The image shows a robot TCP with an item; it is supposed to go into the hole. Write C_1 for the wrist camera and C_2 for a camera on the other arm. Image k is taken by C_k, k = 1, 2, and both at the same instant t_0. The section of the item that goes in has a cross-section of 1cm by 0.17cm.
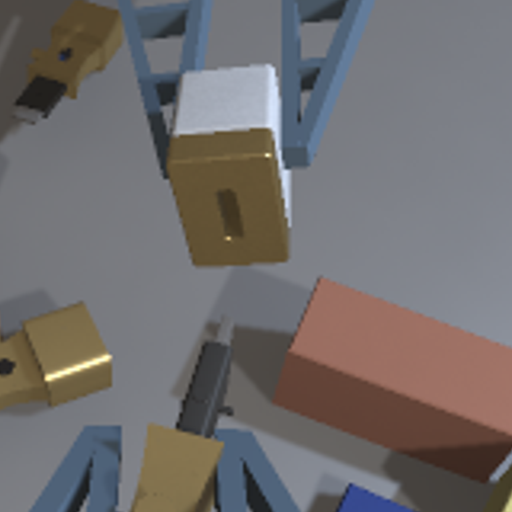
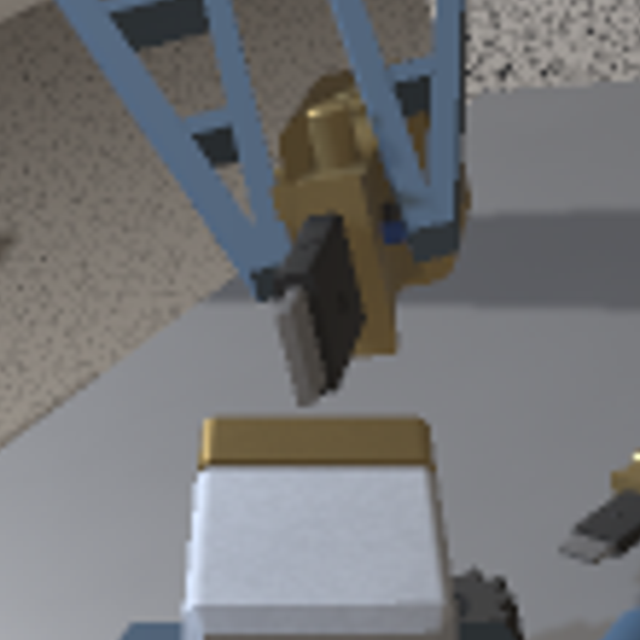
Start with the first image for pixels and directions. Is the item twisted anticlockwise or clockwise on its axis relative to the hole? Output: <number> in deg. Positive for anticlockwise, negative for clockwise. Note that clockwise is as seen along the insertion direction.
-14
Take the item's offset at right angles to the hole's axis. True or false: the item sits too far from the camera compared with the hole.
False
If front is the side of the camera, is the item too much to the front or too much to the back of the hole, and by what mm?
Too much to the front, 3.3 mm.
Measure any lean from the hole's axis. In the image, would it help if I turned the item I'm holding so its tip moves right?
No
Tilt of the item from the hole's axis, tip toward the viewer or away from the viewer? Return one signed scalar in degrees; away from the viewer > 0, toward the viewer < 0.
-4
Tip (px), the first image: (226, 335)
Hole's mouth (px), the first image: (230, 215)
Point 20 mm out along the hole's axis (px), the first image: (222, 310)
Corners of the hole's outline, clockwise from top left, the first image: (215, 191), (234, 190), (244, 238), (226, 240)
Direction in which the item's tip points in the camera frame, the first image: [0.29, -0.73, 0.62]
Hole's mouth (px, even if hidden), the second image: (314, 555)
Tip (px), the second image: (294, 360)
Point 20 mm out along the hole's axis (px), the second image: (311, 427)
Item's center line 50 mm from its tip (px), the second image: (376, 179)
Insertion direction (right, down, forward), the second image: [0.00, 0.39, -0.92]
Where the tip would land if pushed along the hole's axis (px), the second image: (295, 522)
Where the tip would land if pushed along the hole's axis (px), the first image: (236, 201)
